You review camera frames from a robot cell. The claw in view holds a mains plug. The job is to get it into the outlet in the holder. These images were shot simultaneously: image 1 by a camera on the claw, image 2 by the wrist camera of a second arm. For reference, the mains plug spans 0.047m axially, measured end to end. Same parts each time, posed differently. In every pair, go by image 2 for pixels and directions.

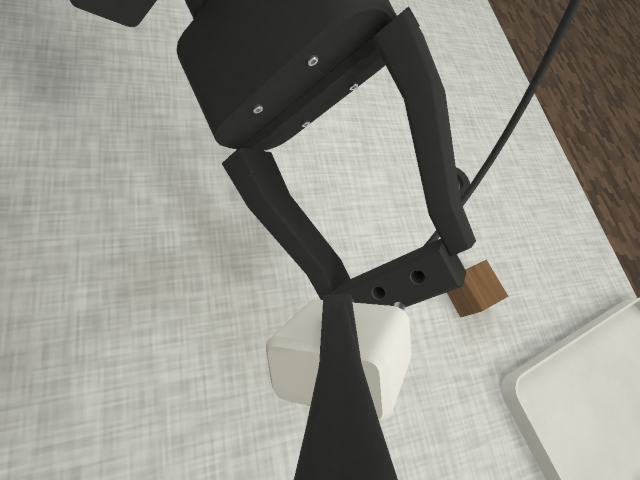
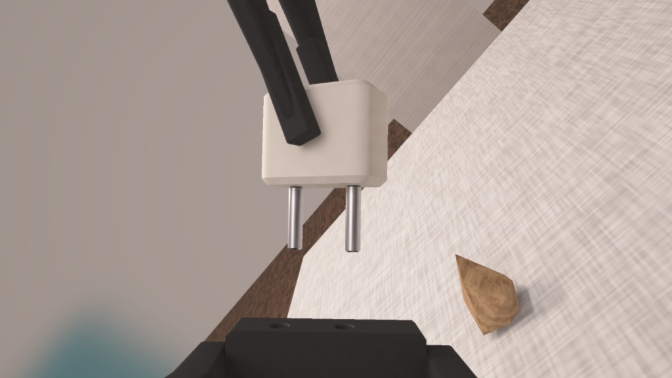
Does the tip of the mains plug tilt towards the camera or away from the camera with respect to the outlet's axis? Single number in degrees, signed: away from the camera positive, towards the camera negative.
-2.6
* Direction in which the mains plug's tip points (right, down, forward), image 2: [-0.02, 1.00, -0.07]
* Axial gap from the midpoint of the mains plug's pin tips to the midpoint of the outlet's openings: 2.23 cm

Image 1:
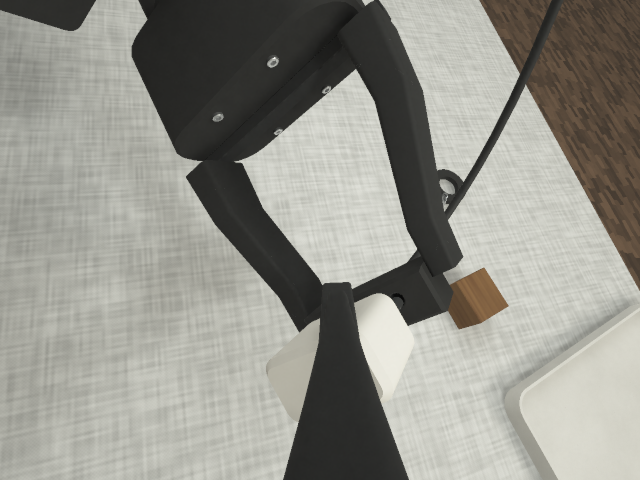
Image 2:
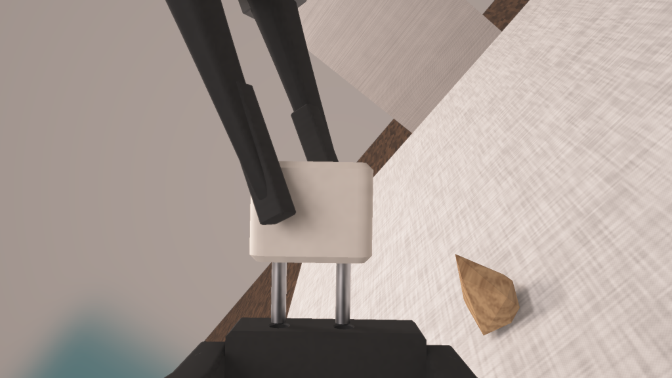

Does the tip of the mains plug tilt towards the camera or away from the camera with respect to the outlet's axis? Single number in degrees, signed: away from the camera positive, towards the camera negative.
0.2
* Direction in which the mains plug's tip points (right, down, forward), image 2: [-0.02, 1.00, -0.02]
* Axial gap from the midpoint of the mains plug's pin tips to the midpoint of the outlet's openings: 0.06 cm

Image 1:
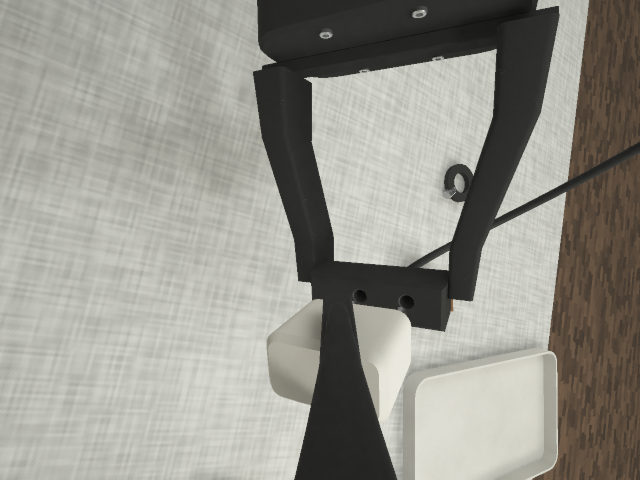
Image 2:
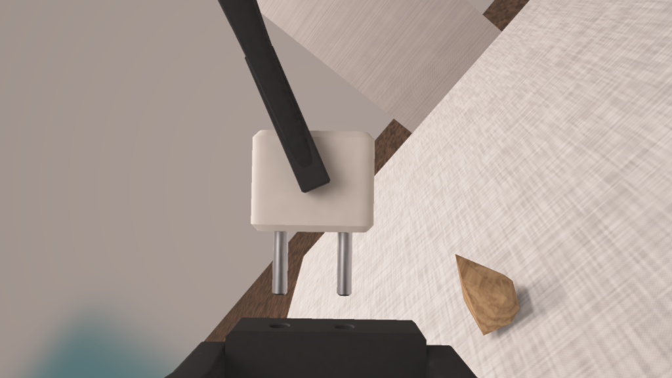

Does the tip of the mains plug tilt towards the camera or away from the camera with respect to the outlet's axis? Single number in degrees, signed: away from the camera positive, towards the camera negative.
0.0
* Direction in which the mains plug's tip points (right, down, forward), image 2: [-0.02, 1.00, -0.02]
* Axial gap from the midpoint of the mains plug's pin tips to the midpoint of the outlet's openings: 0.92 cm
